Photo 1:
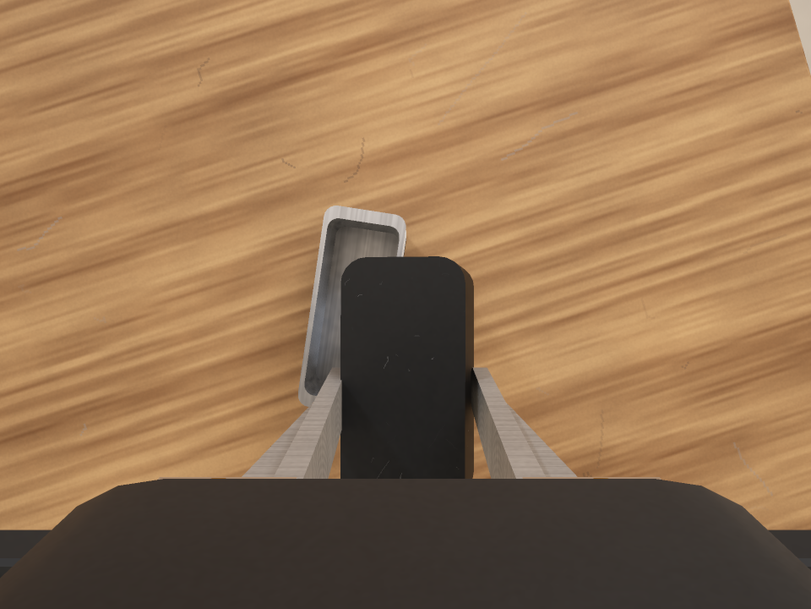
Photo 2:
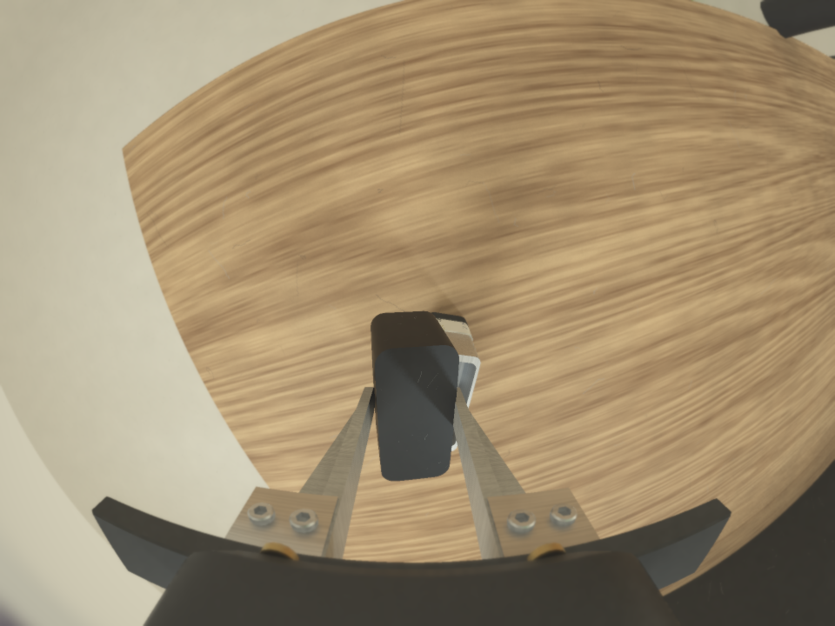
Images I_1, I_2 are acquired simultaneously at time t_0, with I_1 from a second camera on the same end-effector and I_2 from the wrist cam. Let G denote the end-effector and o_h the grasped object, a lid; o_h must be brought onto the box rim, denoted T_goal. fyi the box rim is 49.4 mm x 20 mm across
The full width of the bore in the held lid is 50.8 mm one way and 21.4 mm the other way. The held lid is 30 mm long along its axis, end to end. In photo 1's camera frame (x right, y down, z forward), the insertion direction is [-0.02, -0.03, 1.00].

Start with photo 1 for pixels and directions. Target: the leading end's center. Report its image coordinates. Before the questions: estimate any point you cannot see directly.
[422, 378]
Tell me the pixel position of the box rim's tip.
[351, 311]
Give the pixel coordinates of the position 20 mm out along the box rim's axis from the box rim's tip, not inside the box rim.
[345, 315]
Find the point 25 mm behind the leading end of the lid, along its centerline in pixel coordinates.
[405, 392]
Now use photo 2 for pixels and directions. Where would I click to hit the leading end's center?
[404, 376]
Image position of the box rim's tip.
[445, 406]
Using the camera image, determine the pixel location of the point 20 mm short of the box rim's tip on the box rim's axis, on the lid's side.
[448, 435]
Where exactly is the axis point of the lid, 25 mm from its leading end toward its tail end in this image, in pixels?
[414, 414]
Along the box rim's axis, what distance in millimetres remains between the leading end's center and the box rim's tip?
3 mm
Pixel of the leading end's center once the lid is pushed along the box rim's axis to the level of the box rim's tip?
[404, 372]
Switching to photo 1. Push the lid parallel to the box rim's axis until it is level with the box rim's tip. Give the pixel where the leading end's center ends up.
[422, 376]
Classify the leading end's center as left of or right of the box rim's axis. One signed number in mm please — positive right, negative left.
17
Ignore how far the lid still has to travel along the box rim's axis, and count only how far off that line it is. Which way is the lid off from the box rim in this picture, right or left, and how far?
Right, 17 mm
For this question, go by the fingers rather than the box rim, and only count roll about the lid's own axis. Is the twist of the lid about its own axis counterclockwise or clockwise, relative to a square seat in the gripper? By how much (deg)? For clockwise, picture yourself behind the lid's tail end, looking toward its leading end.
0°
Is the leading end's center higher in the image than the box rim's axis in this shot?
No
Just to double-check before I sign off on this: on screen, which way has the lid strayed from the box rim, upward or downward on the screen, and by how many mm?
Downward, 16 mm
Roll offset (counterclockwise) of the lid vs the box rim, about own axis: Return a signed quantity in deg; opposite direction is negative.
9
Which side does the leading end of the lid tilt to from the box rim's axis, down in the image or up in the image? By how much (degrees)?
Down, 2°
